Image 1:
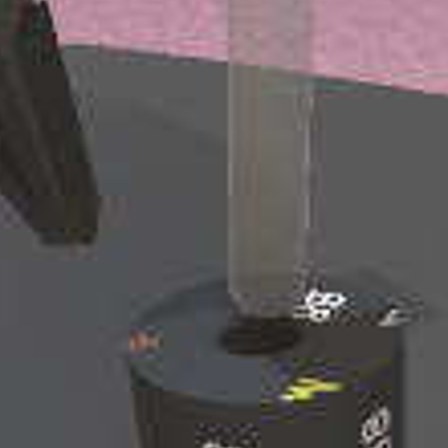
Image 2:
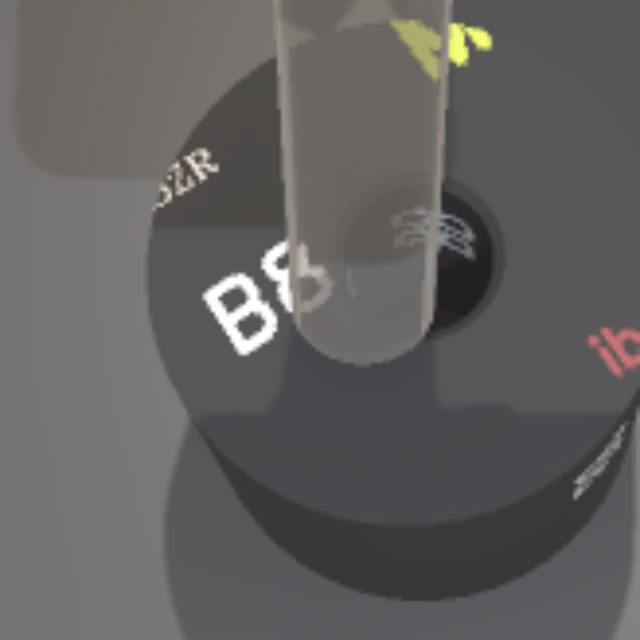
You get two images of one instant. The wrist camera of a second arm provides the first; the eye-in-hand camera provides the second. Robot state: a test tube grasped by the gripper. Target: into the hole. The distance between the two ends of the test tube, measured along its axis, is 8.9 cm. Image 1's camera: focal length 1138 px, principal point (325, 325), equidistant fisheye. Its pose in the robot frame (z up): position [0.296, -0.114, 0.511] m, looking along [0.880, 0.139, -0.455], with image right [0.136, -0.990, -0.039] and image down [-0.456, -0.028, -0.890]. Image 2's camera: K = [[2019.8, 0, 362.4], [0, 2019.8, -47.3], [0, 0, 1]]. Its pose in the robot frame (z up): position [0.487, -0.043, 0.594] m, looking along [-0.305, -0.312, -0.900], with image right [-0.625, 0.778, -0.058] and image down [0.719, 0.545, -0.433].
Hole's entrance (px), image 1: (259, 333)
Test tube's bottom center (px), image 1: (267, 296)
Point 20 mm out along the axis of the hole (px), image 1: (251, 215)
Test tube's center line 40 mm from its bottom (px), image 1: (269, 76)
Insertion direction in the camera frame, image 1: [0.04, 0.89, 0.45]
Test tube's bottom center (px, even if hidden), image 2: (362, 305)
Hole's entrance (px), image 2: (417, 255)
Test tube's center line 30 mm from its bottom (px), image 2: (362, 92)
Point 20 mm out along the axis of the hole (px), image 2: (408, 176)
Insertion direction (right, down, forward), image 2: [0.06, 0.43, 0.90]
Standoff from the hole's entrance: 3.2 mm
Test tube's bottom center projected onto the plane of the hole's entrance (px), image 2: (365, 315)
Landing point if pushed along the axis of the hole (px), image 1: (268, 314)
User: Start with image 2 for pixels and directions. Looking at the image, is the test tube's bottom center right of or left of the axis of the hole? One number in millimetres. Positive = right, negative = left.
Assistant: -5.2
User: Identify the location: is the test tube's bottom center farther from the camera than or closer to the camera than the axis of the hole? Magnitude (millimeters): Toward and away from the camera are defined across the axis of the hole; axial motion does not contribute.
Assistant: Closer, 4.5 mm
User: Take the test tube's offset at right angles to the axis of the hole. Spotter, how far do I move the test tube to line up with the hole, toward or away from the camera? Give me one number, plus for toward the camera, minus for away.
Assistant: -4.5 mm
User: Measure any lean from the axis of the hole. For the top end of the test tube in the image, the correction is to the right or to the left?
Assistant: left
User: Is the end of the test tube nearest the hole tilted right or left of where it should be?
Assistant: left
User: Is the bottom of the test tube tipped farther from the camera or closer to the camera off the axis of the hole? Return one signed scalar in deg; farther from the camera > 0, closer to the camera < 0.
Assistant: -13
